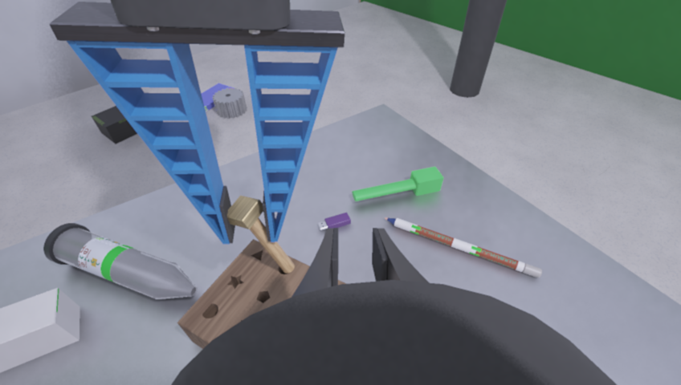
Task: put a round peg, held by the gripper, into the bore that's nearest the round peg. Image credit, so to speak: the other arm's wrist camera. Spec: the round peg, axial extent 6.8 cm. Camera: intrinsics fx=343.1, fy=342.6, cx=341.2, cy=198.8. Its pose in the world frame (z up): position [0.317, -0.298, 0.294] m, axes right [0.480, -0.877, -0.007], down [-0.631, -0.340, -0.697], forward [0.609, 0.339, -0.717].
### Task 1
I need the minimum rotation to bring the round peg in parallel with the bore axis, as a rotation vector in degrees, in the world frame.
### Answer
[15, 9, 0]
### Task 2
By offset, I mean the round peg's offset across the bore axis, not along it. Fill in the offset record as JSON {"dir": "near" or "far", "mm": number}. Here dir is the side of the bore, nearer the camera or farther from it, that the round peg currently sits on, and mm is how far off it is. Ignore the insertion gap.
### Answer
{"dir": "near", "mm": 2.8}
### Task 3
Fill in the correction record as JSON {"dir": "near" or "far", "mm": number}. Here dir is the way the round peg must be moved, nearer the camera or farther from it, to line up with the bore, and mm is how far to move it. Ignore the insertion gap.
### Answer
{"dir": "far", "mm": 2.8}
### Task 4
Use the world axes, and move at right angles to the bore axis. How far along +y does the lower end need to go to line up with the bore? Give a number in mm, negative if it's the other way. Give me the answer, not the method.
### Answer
4.2
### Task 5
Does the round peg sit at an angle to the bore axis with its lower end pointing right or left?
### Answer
Right
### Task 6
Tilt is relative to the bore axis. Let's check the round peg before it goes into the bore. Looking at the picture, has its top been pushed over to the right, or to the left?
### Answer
Left
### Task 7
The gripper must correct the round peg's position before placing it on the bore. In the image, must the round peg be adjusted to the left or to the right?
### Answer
To the left
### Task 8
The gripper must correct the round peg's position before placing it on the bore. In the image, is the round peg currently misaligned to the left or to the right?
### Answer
To the right
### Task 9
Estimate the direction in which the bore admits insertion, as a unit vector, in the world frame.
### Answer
[0.00, 0.00, -1.00]
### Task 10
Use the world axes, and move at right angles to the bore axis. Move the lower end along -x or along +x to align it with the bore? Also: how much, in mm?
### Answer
-x, 0.3 mm
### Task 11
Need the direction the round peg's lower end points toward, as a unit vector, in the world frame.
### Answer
[0.15, -0.26, -0.95]
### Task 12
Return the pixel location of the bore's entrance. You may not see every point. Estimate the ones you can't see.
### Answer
(284, 268)
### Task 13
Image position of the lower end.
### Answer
(289, 268)
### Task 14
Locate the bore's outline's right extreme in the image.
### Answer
(291, 267)
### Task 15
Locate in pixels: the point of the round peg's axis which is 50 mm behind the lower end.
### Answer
(255, 225)
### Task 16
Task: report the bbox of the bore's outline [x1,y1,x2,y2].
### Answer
[278, 263, 291, 274]
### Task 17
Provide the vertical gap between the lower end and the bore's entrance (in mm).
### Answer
3.4 mm
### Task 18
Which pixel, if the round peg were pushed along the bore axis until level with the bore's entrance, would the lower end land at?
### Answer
(289, 270)
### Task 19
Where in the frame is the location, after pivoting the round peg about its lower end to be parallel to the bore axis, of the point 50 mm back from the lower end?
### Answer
(279, 222)
